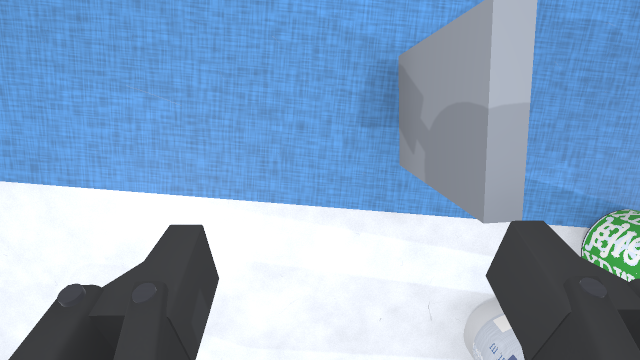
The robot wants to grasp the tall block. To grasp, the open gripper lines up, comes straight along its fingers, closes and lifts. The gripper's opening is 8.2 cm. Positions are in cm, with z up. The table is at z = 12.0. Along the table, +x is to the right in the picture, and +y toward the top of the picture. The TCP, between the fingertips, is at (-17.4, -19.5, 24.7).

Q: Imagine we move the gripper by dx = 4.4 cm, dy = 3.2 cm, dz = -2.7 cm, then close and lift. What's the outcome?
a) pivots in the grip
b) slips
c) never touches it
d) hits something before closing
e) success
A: e

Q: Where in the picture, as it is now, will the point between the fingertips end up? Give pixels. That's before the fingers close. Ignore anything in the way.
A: (472, 134)

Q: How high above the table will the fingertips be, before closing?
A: 10.0 cm

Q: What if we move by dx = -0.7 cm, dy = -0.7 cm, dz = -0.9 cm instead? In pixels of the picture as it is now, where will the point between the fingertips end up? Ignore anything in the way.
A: (329, 261)

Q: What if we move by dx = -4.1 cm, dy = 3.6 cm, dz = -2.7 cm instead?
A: (228, 121)

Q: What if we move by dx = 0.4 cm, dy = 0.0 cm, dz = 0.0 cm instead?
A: (367, 252)

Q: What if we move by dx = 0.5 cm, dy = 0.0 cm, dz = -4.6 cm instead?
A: (355, 206)

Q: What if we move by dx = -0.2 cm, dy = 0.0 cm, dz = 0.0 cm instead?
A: (349, 252)

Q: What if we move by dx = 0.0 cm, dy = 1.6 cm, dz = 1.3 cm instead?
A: (362, 214)

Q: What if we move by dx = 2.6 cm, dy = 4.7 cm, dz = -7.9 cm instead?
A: (393, 94)

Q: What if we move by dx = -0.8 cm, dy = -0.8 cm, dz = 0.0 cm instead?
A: (328, 278)
